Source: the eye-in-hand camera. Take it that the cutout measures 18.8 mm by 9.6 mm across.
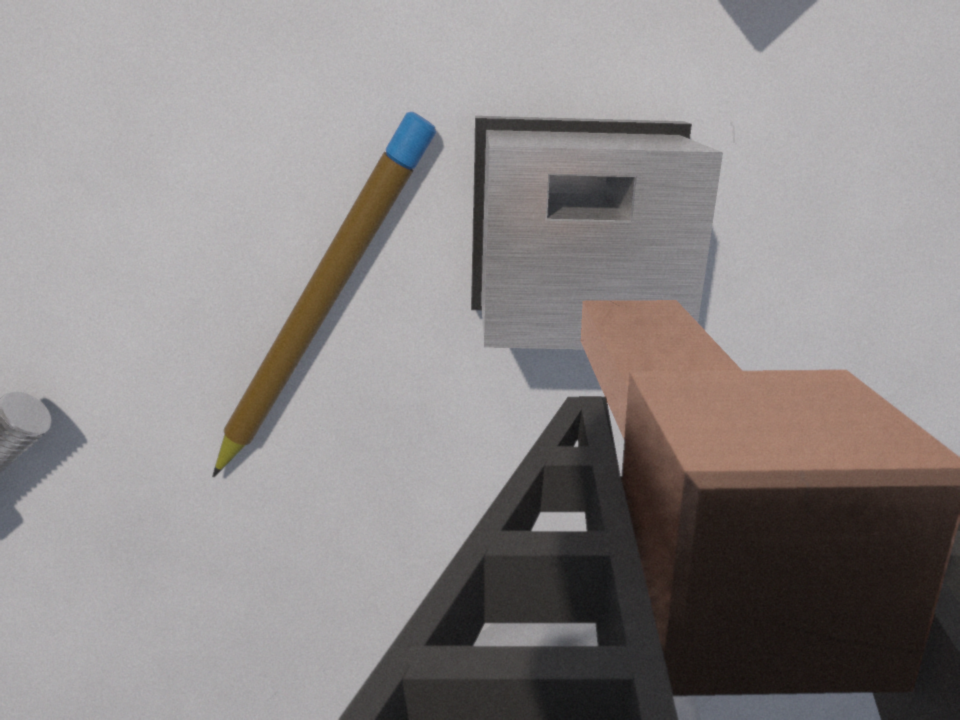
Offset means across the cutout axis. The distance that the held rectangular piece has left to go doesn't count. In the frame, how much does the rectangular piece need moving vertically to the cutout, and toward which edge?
14.8 mm, toward the top edge
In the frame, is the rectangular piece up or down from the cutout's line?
It's down from the line in the frame.
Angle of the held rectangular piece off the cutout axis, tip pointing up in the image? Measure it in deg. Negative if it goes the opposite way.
-1
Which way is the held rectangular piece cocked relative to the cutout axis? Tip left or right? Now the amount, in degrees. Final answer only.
0 degrees
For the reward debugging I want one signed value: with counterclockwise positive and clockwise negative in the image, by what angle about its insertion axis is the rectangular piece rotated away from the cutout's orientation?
2°
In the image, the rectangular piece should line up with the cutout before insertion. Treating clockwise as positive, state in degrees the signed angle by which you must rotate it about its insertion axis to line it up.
+2°
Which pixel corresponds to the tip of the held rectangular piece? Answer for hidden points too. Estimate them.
(628, 320)
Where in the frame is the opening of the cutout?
(590, 198)
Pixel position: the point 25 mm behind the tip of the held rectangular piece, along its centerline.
(662, 373)
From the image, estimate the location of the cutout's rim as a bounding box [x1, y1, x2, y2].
[547, 175, 635, 220]
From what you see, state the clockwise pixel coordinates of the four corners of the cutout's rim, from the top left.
(549, 175), (635, 177), (630, 220), (547, 219)
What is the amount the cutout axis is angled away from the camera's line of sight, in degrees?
14 degrees
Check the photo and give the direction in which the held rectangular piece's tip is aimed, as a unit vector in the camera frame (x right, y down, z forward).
[-0.02, -0.36, 0.93]
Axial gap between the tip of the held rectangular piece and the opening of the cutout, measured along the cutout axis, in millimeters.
Unclear when looking along the axis: about 24 to 42 mm. A side view would help.
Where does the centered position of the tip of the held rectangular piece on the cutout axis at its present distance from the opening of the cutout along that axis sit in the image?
(625, 239)
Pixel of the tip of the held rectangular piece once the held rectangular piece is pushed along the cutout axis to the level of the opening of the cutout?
(593, 263)
